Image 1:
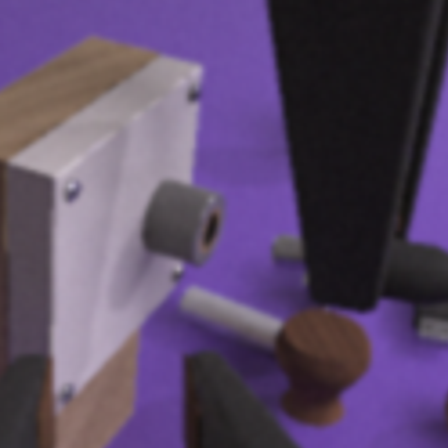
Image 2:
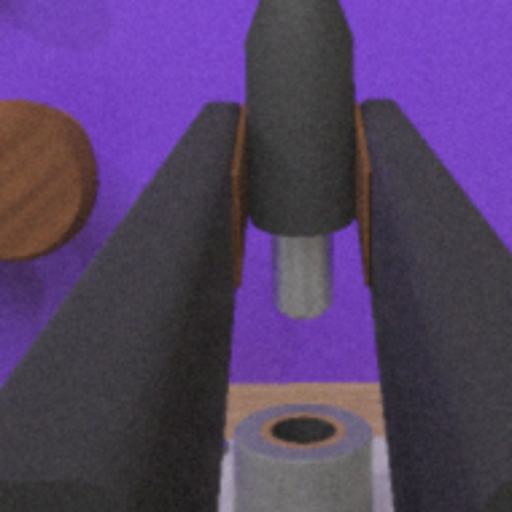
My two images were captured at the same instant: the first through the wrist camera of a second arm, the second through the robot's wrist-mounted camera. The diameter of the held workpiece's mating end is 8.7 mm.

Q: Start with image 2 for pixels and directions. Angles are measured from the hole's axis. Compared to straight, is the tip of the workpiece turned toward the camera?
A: No
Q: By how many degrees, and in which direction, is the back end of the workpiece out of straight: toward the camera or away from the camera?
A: 8°, toward the camera
